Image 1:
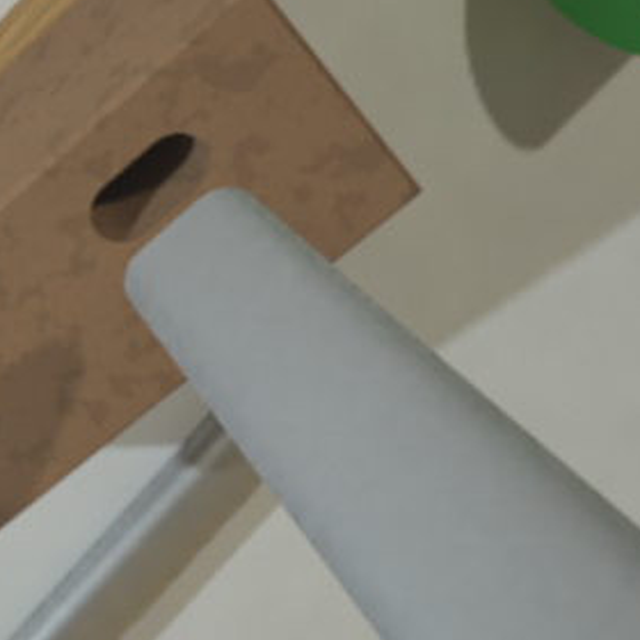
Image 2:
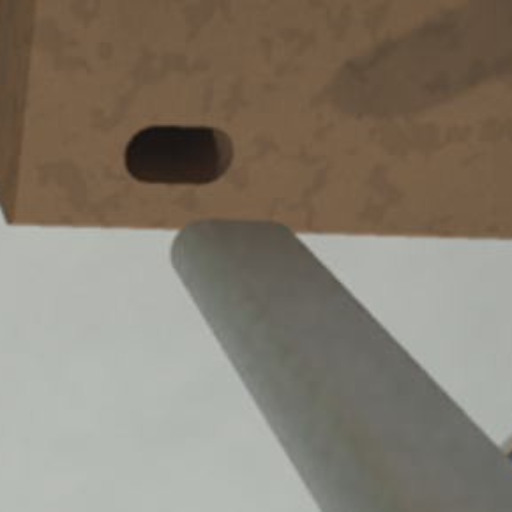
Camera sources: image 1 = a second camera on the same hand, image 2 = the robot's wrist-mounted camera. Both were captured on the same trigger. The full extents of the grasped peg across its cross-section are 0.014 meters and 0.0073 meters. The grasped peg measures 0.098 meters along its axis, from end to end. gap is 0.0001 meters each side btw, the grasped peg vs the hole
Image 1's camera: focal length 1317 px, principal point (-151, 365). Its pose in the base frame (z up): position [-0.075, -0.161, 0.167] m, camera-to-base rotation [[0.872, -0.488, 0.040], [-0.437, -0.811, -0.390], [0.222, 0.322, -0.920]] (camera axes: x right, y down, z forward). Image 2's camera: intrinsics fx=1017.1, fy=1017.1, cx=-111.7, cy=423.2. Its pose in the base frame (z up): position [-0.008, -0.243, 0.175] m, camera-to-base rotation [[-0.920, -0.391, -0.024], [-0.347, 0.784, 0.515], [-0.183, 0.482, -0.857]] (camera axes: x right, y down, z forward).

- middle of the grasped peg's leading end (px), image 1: (193, 252)
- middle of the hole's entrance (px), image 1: (149, 188)
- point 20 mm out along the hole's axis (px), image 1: (208, 262)
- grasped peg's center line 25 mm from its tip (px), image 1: (306, 374)
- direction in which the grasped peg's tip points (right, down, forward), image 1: [-0.10, -0.43, 0.90]
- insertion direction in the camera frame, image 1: [-0.07, -0.46, 0.88]
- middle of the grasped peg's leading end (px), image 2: (233, 251)
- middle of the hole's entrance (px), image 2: (178, 155)
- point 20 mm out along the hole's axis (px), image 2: (227, 203)
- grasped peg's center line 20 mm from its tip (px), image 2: (291, 327)
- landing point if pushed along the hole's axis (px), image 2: (174, 187)
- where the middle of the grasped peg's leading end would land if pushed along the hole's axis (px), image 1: (123, 163)
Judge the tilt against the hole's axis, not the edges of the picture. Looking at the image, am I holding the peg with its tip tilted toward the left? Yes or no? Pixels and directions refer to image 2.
No
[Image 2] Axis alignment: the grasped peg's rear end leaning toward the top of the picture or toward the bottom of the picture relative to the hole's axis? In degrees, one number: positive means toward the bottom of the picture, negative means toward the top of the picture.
1
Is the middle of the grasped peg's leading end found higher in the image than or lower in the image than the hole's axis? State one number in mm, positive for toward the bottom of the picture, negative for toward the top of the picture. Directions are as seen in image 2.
4.2
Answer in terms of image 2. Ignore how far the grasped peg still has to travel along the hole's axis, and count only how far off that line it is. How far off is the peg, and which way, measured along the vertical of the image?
4.2 mm toward the bottom
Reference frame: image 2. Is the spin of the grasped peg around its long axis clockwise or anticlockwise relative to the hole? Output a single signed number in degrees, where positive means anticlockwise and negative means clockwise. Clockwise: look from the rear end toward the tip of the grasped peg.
0
